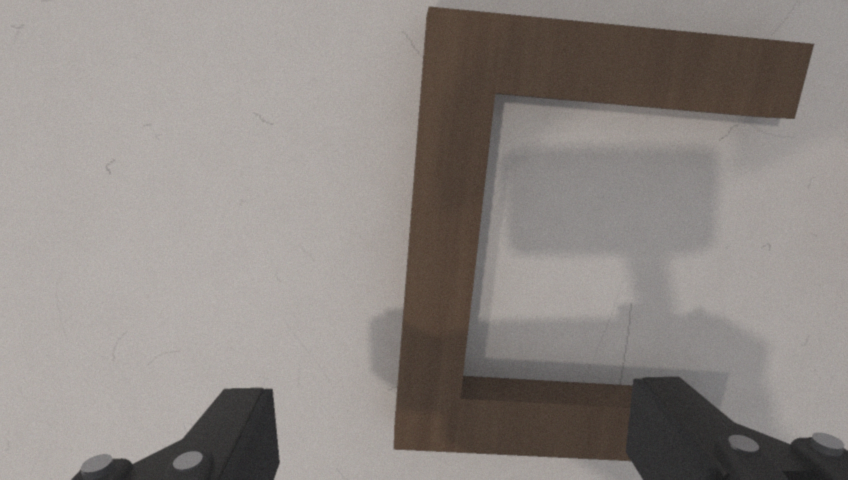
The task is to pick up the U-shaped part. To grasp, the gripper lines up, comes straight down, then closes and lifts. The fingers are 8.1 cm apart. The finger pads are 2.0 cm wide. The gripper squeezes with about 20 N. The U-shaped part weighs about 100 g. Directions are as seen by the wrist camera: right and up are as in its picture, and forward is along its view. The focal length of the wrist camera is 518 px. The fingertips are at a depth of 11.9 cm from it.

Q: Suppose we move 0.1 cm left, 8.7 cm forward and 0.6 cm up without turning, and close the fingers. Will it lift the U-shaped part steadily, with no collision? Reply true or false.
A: true
